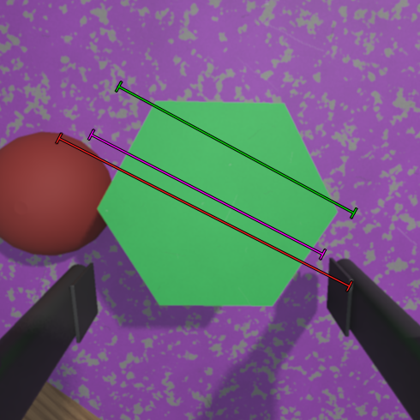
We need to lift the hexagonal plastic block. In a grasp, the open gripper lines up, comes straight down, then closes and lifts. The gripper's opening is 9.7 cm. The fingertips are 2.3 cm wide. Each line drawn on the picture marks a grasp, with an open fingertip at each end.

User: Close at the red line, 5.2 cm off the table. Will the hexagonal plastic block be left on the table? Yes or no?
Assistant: Yes
